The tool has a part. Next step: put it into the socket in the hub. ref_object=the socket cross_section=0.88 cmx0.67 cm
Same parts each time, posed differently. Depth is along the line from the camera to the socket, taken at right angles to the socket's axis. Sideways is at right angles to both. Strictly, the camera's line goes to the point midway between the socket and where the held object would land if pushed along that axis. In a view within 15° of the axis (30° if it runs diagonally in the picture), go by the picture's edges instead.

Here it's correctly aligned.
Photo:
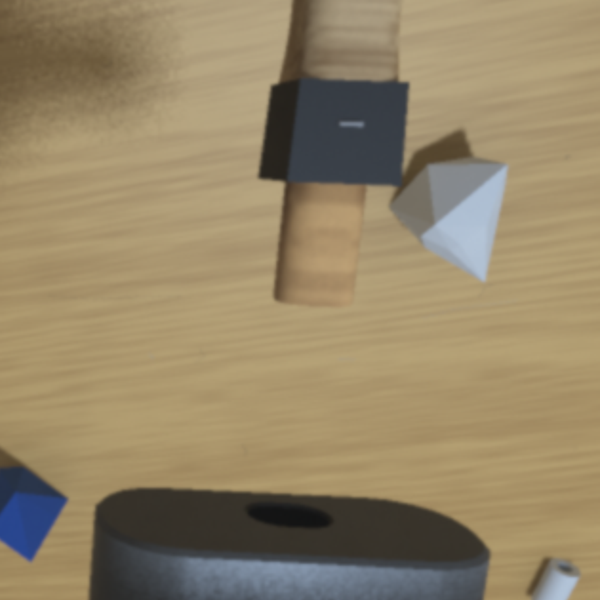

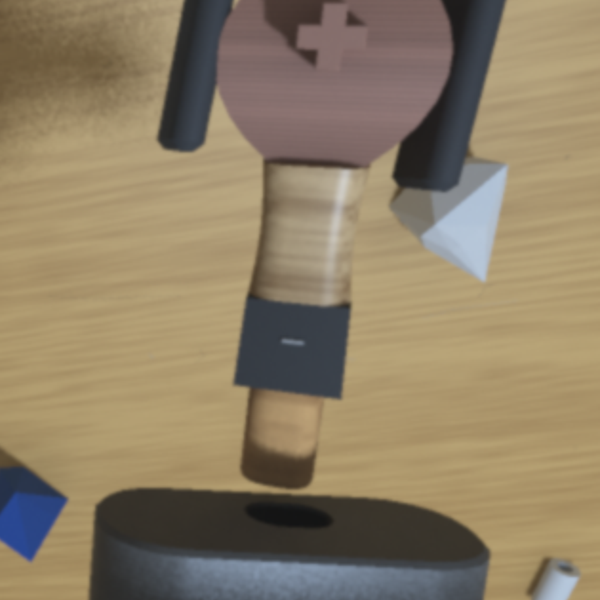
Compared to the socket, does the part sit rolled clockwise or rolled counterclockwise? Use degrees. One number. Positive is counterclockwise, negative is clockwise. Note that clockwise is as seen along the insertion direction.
-19
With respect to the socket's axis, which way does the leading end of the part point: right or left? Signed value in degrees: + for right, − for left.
-1
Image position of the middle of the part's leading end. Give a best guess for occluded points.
(275, 476)
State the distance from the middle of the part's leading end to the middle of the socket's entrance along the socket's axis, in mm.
2 mm
